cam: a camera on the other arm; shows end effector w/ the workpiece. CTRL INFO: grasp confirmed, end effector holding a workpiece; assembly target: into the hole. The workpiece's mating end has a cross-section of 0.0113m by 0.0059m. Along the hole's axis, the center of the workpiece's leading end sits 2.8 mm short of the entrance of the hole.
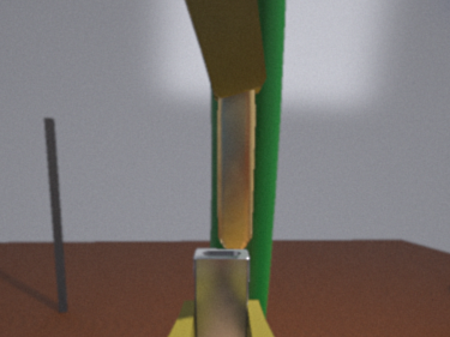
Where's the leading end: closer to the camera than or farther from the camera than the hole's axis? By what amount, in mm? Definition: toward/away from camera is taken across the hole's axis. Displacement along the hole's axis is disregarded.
Closer, 3.8 mm
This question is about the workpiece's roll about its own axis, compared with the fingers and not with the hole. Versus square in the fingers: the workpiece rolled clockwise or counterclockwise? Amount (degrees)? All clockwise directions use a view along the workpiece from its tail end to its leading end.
Clockwise, 9 degrees
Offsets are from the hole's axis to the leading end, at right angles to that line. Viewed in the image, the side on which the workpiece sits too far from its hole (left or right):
Right
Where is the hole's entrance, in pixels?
(221, 253)
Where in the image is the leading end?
(234, 247)
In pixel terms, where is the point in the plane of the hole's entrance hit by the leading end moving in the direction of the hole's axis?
(234, 255)
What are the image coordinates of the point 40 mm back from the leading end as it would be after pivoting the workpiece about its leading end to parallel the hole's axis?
(236, 120)
